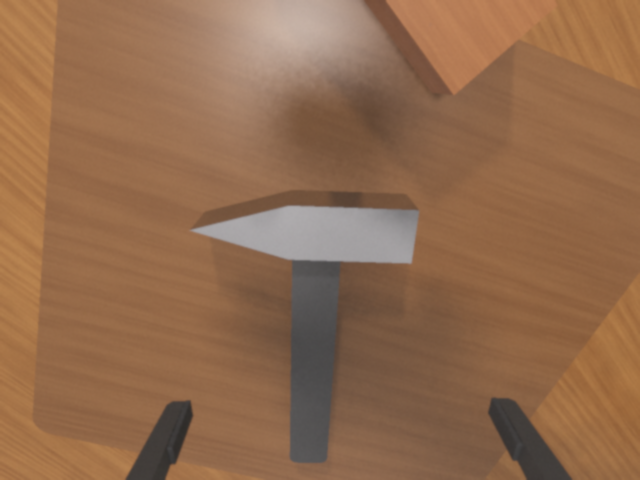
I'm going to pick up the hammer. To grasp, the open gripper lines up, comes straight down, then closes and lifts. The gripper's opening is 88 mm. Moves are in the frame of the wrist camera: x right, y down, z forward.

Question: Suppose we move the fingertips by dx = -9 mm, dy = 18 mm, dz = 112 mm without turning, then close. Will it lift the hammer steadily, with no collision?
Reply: No.
